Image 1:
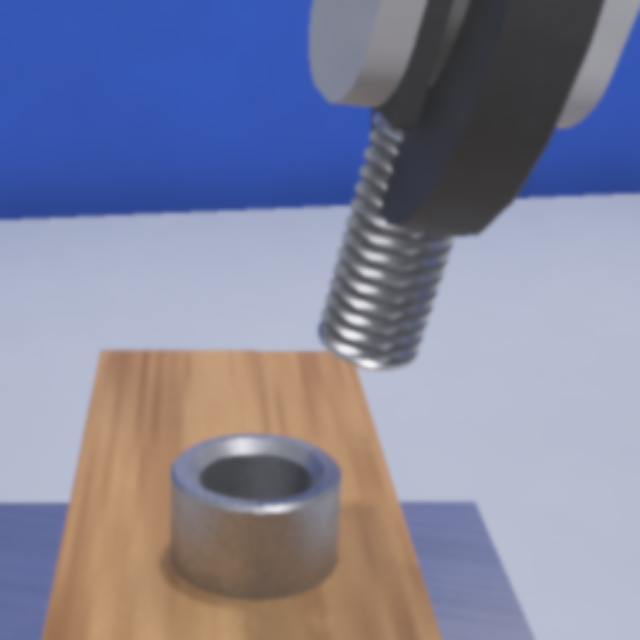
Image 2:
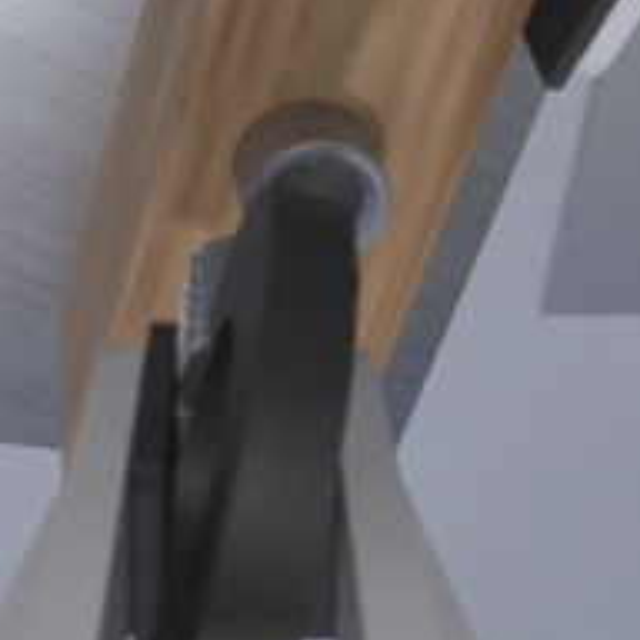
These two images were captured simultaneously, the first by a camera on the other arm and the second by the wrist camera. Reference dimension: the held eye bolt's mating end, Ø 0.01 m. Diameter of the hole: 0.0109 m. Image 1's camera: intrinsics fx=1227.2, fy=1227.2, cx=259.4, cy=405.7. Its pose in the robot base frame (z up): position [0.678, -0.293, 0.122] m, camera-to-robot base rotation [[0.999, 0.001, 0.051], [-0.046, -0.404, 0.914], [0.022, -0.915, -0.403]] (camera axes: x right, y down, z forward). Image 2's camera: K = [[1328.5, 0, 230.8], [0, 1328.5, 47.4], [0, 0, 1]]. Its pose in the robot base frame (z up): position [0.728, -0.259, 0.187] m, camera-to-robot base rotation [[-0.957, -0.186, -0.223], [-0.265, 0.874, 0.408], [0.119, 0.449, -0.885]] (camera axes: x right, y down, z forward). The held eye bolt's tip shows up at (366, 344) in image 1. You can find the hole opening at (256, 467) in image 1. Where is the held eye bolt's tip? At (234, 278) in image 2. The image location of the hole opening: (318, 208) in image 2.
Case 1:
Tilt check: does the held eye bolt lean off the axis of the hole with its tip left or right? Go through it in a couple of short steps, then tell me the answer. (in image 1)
Tip at (366, 344)
30 mm back along its center line: (460, 30)
If it were straight, that would be at (386, 10)
The difference has a component of 71.1 px right
At about 12.19 px/mm, that's 71.1 / 12.19 = 5.8 mm
Its tail end leans asin(5.8 / 30) = 11° that way, so its tip points left
Final answer: Left

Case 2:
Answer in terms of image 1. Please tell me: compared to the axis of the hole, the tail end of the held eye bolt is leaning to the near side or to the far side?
Near side

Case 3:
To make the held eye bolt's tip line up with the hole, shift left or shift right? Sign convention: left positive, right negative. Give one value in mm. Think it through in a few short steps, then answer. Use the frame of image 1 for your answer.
Tip at (366, 344), hole at (256, 467)
Gap along the axis ≈ 11.7 mm
Pushed straight in, it lands at (359, 456)
Its miss has a component of 102.9 px right
Scale that way ≈ 10.37 px/mm
Offset = 102.9 / 10.37 = 9.9 mm
Final answer: +9.9

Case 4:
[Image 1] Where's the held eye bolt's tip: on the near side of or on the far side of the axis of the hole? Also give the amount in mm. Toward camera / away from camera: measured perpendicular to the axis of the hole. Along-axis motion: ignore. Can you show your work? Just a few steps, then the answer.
Image 1: tip at (366, 344), hole at (256, 467)
Image 2: tip at (234, 278), hole at (318, 208)
Let g be the gap along the axis, d the offset away from image 1's camera, and s the offset to the right in image 1
s ≈ 9.9 mm
In image 1 it looks 11.8 mm out along the axis: 0.89 g + 0.45 d - 0.02 s = 11.8
In image 2 it looks -10.0 mm across the axis (right is positive): -0.61 d - 0.79 s = -10.0
Solving: g = 11.7 mm, d = 3.6 mm
Final answer: Far side, 3.6 mm
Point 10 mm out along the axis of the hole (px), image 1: (258, 370)
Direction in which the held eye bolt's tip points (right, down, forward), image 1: [-0.21, 0.82, 0.54]
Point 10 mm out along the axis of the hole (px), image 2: (335, 263)
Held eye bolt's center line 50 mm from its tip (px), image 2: (228, 614)
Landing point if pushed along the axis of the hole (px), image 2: (221, 212)
